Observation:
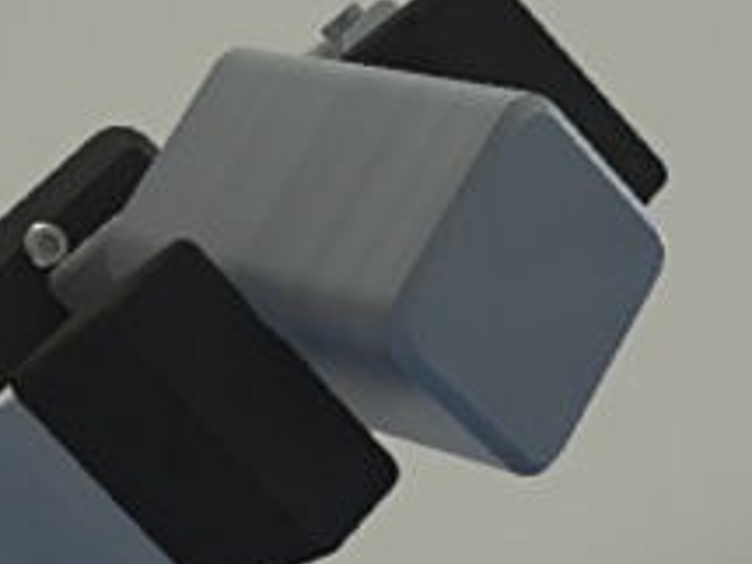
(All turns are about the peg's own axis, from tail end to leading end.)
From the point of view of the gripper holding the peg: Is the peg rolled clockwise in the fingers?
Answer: yes

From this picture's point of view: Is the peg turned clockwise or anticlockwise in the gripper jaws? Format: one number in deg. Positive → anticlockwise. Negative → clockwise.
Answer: 19
